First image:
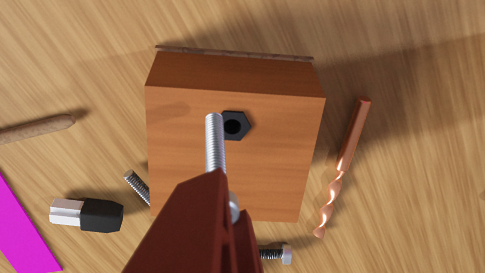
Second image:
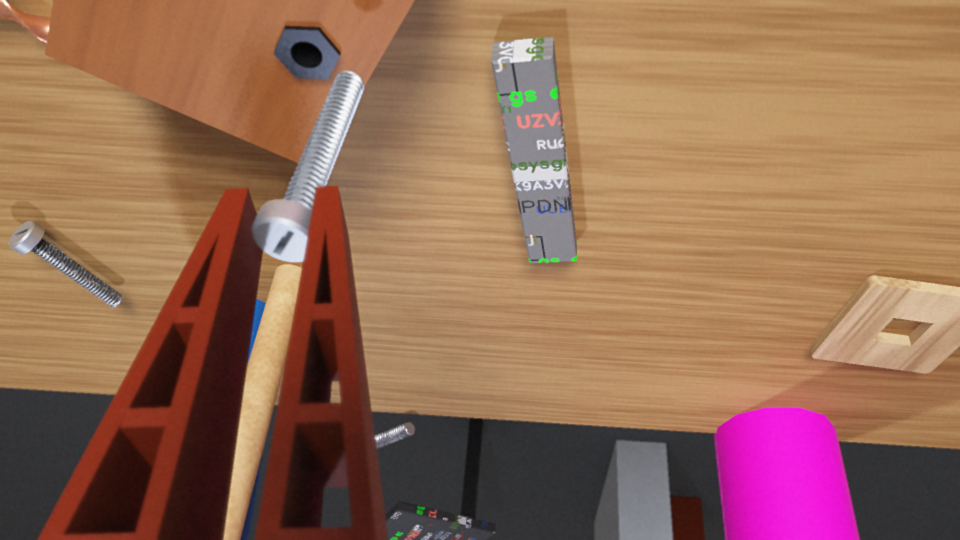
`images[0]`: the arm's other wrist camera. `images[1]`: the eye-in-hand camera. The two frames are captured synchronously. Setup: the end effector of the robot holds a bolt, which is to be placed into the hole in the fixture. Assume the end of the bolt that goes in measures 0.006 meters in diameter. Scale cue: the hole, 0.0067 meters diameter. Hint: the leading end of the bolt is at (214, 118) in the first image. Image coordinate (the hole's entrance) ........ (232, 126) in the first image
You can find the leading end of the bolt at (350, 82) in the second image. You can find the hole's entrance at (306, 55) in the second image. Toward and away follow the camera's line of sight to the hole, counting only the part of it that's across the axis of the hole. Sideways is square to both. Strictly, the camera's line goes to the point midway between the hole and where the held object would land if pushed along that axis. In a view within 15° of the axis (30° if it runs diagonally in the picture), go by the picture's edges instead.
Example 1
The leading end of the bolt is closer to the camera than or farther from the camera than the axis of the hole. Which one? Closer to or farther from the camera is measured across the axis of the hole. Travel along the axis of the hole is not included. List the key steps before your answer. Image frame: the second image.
The second image: tip at (350, 82), hole at (306, 55)
The first image: tip at (214, 118), hole at (232, 126)
Let g be the gap along the axis, d the offset away from the second image's camera, and s the offset to the right in the second image
s ≈ 9.8 mm
In the second image it looks 1.8 mm out along the axis: 0.64 g + 0.77 d - 0.03 s = 1.8
In the first image it looks -6.0 mm across the axis (right is positive): 1.0 d - 0.06 s = -6.0
Solving: g = 9.8 mm, d = -5.4 mm
=> Closer

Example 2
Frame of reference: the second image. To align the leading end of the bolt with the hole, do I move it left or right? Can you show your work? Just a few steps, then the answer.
Tip at (350, 82), hole at (306, 55)
Gap along the axis ≈ 9.8 mm
Pushed straight in, it lands at (358, 51)
Its miss has a component of 48.7 px right
Scale that way ≈ 4.99 px/mm
Offset = 48.7 / 4.99 = 9.8 mm
=> Left

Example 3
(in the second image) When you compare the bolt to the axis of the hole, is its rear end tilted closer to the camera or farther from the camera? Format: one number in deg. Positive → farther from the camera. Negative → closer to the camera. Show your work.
If it were straight, the bolt would be seen about 41° from end-on
It's seen about 43° from end-on
Its rear end leans 43 - 41 = 2° farther from the camera, so its tip points closer to the camera
=> 2
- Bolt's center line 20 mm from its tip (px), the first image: (215, 158)
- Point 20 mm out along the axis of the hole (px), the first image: (232, 159)
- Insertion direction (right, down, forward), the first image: [-0.03, -0.56, 0.83]
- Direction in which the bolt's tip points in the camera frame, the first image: [-0.07, -0.62, 0.78]
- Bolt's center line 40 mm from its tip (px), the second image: (287, 233)
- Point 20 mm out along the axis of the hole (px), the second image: (284, 119)
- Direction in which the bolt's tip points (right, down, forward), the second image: [0.17, -0.78, 0.60]
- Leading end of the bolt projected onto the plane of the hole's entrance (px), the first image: (215, 104)
